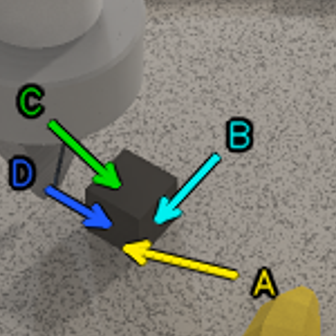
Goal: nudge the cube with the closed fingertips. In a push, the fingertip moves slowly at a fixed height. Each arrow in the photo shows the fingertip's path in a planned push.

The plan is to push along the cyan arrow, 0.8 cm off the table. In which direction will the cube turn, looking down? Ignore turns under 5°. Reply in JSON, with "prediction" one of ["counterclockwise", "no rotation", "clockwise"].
{"prediction": "clockwise"}
